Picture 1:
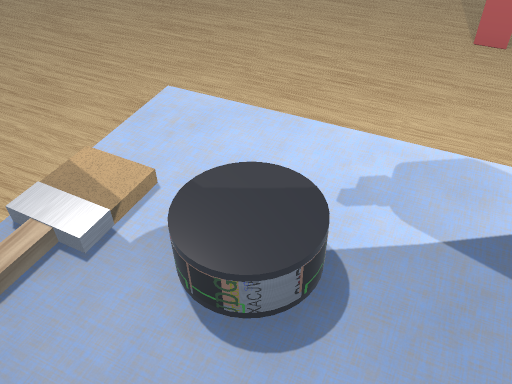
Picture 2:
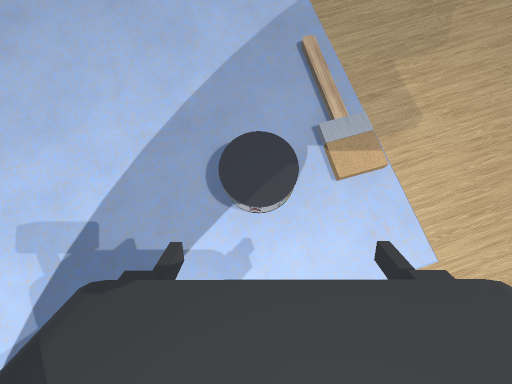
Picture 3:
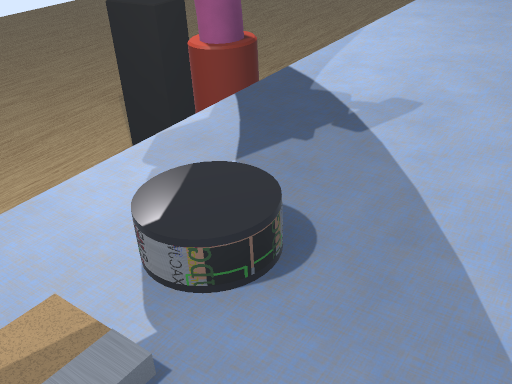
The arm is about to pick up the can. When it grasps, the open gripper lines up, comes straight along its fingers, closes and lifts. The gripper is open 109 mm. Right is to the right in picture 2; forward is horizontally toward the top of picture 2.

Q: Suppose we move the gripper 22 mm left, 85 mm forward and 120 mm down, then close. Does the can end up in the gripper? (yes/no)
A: yes

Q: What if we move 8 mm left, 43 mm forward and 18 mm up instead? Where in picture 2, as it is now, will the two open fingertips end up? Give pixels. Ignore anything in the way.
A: (165, 169) and (363, 167)

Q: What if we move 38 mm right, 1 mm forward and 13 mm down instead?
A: (250, 250) and (428, 250)
